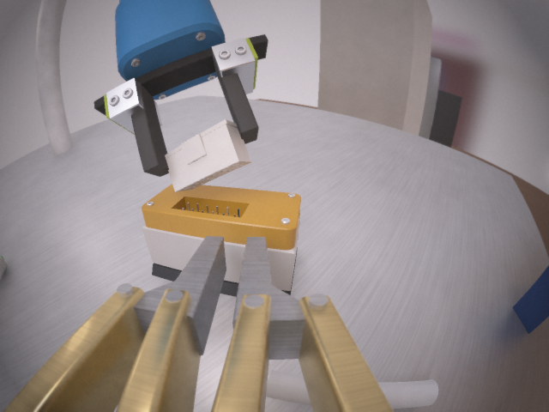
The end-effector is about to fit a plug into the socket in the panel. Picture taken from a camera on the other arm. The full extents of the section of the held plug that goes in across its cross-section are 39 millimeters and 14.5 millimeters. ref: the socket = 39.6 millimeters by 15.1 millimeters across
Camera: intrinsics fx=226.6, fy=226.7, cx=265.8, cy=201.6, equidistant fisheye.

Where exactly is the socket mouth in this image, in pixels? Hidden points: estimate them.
(209, 205)
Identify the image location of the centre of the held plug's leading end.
(212, 177)
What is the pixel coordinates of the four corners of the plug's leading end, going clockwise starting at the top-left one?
(175, 192), (239, 161), (251, 162), (191, 189)
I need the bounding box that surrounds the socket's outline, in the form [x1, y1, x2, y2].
[170, 196, 249, 217]
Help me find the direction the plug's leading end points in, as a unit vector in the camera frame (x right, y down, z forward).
[0.34, 0.94, 0.03]
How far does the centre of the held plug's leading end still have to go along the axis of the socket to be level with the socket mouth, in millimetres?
16.1 mm
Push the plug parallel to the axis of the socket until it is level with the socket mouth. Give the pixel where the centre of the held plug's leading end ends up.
(214, 206)
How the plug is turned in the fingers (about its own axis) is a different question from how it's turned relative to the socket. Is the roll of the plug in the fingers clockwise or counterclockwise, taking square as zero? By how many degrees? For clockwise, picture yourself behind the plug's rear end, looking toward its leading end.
Clockwise, 24°
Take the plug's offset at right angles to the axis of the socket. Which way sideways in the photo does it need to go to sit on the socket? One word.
left
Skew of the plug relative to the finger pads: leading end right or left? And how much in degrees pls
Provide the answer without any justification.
0°
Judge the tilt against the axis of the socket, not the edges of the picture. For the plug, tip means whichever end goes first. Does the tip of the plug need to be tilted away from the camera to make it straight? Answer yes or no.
yes
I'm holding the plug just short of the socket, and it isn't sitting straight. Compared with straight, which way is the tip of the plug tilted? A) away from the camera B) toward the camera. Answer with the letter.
B
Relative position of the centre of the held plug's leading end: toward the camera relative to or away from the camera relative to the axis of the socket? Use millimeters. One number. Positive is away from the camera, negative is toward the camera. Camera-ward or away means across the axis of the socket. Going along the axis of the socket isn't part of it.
-1.3
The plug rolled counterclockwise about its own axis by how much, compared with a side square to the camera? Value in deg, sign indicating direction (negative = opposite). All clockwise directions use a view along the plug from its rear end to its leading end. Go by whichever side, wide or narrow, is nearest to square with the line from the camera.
-31
